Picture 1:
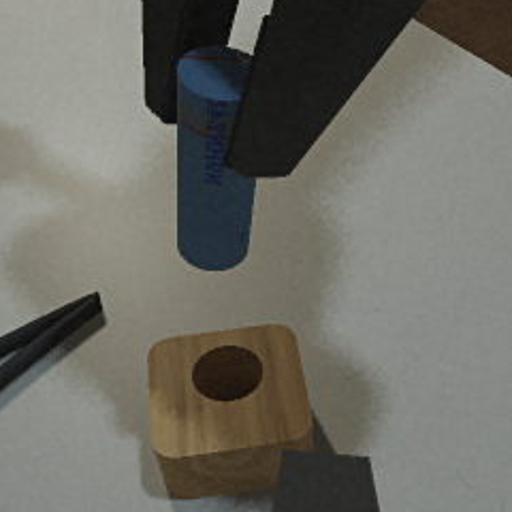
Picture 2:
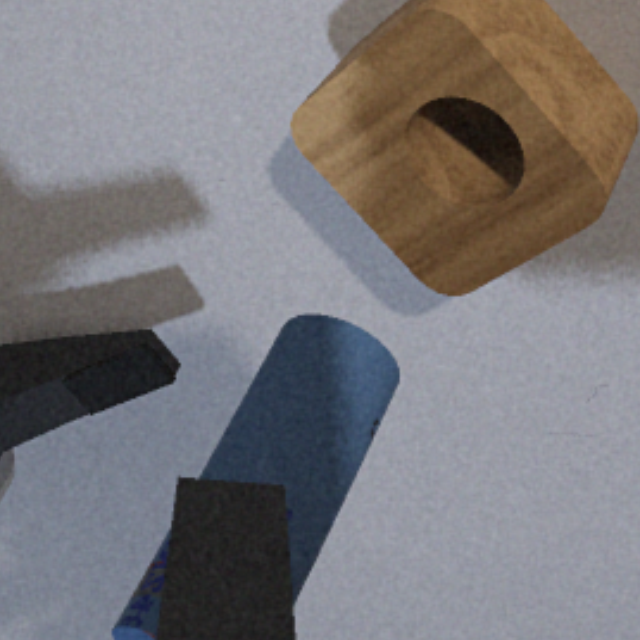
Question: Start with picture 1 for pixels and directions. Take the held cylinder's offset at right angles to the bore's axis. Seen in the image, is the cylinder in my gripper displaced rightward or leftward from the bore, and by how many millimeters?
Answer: Rightward, 1 mm

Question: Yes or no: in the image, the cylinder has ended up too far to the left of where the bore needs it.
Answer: No

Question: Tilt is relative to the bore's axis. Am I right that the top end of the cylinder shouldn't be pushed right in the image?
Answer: Yes

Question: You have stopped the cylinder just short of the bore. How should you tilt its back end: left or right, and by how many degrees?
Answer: Left, 8°

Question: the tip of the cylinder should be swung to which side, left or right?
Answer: right

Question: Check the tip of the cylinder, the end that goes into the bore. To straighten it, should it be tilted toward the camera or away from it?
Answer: Toward the camera
